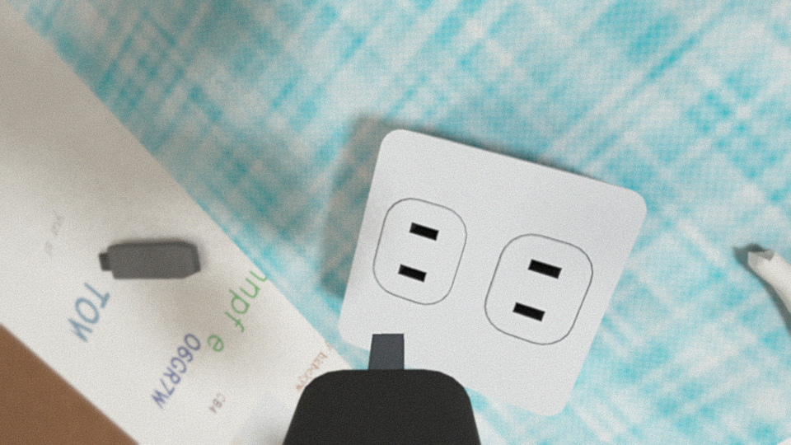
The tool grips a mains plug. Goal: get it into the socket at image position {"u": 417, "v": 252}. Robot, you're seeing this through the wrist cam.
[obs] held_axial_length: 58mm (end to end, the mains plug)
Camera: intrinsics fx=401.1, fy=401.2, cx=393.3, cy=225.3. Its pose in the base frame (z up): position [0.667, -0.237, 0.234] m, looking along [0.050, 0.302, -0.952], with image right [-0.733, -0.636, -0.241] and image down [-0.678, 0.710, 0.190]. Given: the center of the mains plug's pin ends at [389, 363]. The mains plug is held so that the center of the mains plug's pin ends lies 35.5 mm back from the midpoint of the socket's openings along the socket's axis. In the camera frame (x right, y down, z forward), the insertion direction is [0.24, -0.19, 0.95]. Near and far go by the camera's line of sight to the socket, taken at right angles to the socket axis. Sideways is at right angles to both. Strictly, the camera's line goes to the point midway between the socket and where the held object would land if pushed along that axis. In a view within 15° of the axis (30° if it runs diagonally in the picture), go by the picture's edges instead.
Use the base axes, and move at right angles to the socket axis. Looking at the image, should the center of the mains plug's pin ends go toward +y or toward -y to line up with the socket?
-y

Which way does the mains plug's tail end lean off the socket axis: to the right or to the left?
right

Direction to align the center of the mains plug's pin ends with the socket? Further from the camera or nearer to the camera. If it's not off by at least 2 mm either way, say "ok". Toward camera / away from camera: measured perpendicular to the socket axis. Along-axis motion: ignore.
nearer

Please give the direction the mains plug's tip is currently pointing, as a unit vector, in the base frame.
[0.21, 0.10, -0.97]

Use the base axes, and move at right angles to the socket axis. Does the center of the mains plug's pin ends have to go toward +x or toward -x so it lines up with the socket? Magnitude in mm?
+x, 10 mm

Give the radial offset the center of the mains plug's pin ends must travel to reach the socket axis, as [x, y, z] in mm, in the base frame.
[9.8, -10.0, 0.0]

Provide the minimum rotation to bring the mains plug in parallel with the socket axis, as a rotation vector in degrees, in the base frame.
[-6, 12, 0]

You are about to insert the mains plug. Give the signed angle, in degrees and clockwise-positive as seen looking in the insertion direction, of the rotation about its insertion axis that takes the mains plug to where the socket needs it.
+15°

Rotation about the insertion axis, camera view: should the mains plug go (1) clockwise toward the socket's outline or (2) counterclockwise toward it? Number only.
1

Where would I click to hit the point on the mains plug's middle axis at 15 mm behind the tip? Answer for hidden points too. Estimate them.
[386, 417]

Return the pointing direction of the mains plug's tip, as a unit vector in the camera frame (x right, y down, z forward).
[0.02, -0.26, 0.97]

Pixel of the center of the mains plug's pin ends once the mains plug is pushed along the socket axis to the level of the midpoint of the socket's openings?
[420, 299]

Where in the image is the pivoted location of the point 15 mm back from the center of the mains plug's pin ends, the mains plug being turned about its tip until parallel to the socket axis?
[366, 410]
